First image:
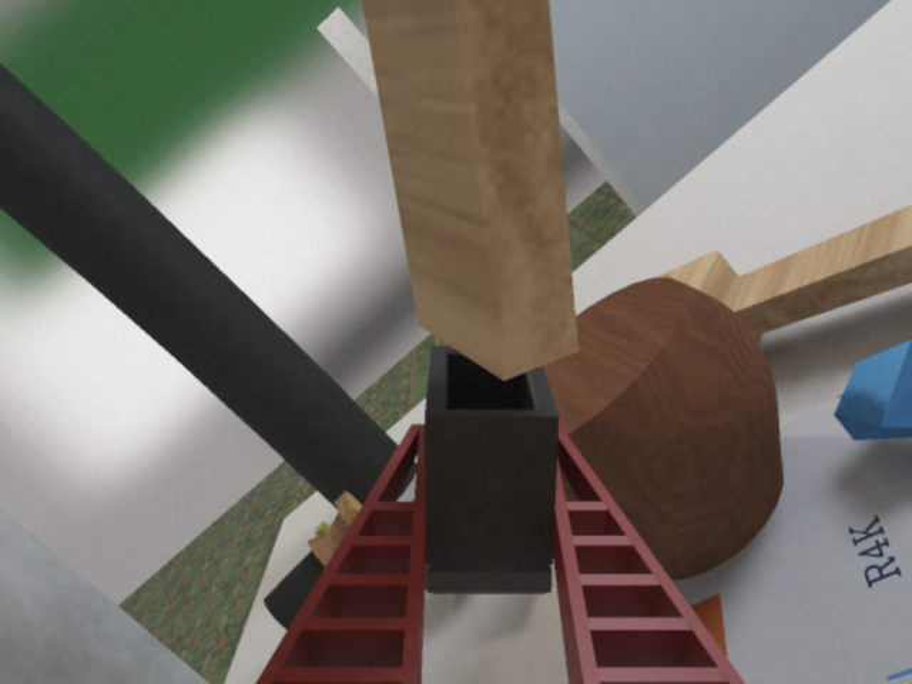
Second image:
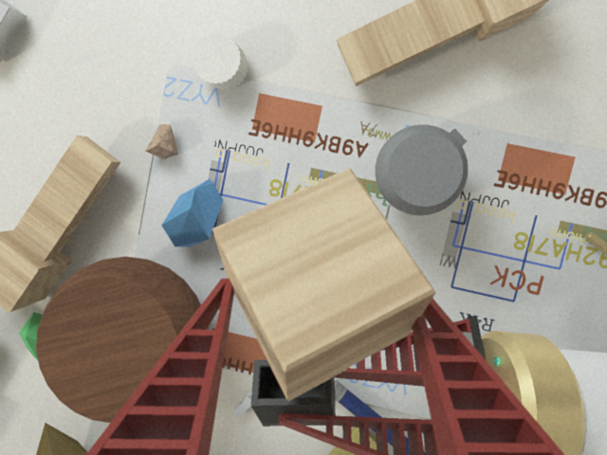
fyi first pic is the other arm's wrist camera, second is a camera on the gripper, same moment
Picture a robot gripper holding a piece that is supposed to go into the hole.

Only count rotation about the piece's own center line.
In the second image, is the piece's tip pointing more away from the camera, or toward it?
away
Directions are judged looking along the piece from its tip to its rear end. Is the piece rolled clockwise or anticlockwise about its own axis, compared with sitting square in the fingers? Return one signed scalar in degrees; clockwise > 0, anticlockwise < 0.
28.4
